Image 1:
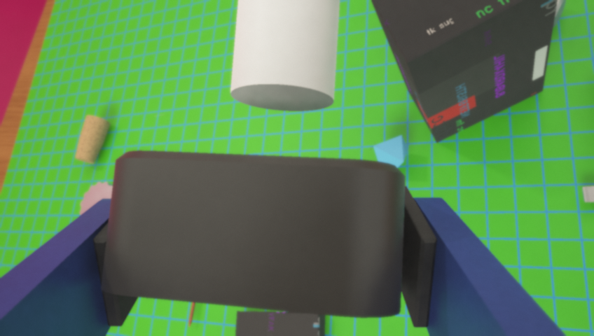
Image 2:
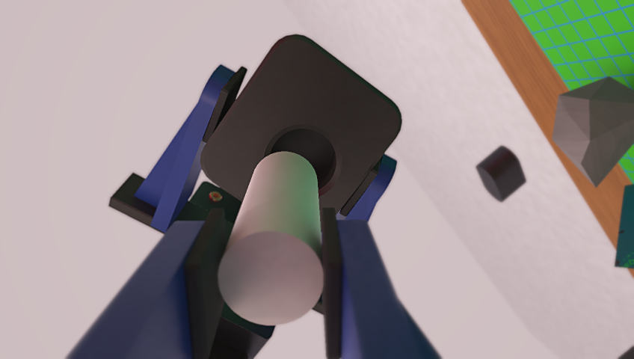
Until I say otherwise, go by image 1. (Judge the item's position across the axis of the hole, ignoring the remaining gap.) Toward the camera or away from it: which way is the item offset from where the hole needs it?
Toward

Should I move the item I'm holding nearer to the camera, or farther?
I should move it farther.

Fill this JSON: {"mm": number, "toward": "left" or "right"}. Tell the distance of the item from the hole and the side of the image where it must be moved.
{"mm": 3, "toward": "right"}
